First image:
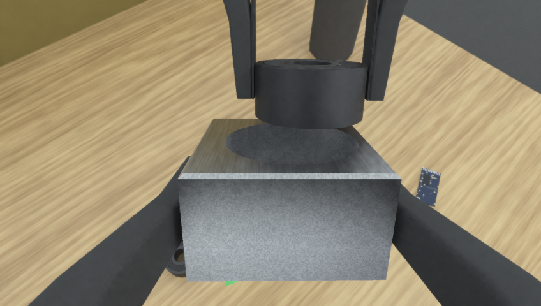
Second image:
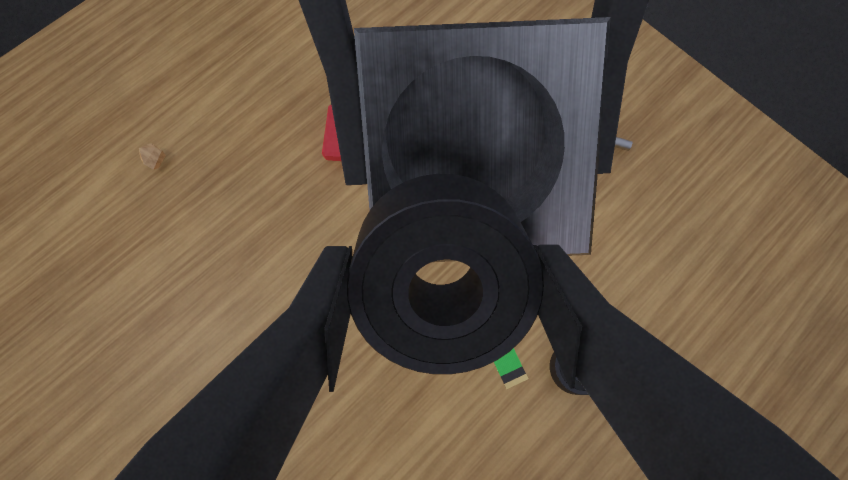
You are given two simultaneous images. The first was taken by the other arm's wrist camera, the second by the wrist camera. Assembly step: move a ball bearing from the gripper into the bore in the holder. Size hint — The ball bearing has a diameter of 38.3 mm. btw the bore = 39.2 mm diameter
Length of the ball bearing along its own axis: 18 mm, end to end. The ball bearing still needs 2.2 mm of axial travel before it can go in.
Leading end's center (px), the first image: [308, 114]
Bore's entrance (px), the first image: [291, 139]
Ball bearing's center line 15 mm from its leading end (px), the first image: [310, 72]
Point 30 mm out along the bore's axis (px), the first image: [294, 33]
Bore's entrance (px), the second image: [473, 152]
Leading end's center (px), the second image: [441, 255]
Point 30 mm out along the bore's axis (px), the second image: [493, 194]
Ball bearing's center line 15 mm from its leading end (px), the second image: [444, 286]
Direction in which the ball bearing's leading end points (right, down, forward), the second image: [-0.03, -0.37, 0.93]
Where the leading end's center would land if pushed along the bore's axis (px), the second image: [440, 252]
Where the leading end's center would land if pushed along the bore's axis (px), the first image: [307, 120]

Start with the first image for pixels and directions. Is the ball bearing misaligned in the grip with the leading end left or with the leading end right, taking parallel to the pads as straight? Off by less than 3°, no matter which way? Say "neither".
neither

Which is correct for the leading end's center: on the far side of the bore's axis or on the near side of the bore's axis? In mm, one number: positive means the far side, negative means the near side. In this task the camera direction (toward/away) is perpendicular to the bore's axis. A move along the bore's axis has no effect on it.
23.6

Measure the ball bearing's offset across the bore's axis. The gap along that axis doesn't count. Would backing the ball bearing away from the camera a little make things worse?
Yes

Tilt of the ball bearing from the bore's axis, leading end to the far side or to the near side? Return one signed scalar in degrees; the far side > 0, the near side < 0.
0

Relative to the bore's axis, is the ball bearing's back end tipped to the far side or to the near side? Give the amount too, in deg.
0°
